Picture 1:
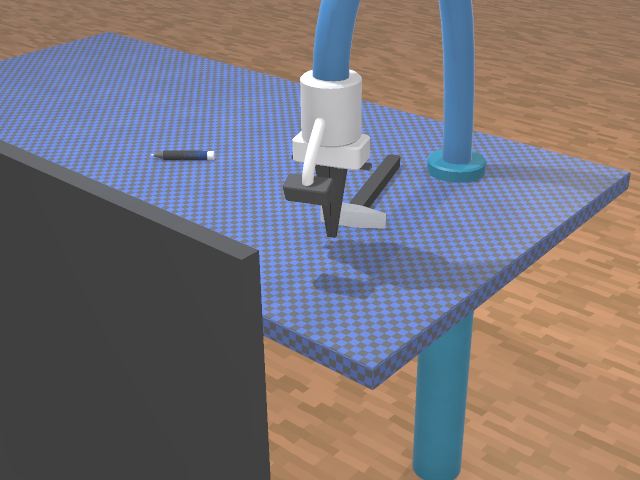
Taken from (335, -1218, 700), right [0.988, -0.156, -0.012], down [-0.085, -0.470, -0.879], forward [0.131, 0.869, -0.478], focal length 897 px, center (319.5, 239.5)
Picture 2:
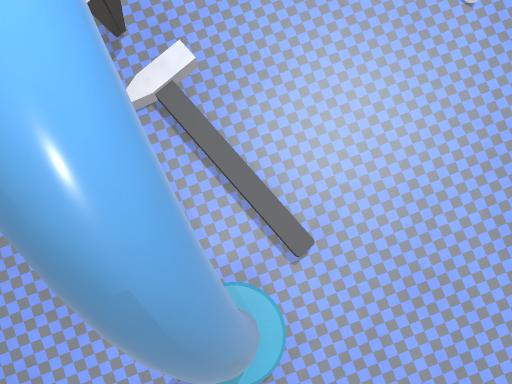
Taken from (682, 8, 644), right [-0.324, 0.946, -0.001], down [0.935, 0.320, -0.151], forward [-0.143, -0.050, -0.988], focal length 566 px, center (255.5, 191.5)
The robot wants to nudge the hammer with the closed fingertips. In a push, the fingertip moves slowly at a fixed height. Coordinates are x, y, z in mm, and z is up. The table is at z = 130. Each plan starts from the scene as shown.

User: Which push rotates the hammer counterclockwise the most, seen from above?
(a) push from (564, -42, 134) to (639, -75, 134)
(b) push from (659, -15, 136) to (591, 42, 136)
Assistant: (b)

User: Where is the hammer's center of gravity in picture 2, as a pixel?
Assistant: (168, 89)

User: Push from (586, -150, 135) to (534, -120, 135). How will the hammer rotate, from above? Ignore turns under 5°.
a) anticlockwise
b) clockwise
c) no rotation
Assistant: c

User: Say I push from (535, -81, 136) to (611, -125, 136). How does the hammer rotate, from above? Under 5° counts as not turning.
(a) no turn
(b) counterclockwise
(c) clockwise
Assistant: c

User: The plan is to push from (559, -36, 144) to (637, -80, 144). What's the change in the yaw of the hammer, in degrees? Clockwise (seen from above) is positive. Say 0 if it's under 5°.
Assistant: 38

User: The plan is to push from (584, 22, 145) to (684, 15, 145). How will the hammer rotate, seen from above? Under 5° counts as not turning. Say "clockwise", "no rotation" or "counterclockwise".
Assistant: clockwise

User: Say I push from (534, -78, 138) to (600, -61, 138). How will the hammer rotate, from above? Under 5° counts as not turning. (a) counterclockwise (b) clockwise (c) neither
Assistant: b
